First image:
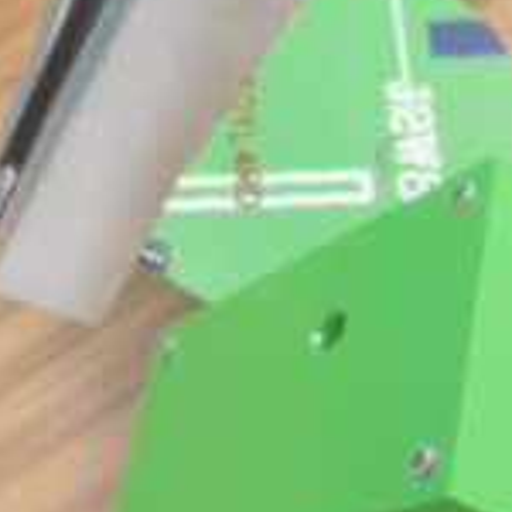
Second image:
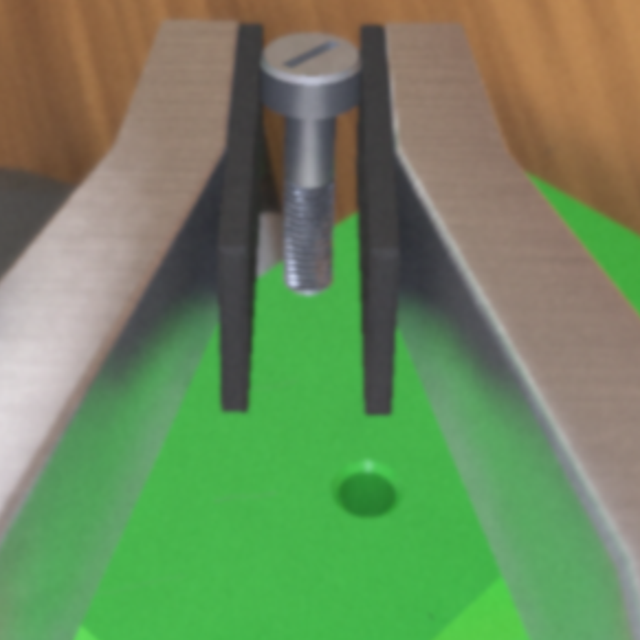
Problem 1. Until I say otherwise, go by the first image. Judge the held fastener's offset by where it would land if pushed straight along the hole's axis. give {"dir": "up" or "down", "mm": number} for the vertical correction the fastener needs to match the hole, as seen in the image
{"dir": "up", "mm": 1.6}
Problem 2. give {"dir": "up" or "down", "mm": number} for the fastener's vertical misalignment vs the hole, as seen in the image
{"dir": "down", "mm": 1.6}
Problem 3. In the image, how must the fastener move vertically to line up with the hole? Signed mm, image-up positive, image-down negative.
+1.6 mm
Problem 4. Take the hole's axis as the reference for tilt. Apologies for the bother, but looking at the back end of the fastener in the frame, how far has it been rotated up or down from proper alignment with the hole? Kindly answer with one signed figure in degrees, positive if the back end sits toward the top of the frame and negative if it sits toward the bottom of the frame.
-6°
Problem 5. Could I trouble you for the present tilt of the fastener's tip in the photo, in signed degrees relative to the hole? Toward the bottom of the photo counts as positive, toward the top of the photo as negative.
-6°
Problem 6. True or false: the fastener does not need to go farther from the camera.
False
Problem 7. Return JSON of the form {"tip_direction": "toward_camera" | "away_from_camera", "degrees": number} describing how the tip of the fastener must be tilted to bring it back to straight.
{"tip_direction": "away_from_camera", "degrees": 2}
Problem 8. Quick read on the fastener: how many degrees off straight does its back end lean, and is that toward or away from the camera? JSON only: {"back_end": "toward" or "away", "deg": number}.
{"back_end": "away", "deg": 2}
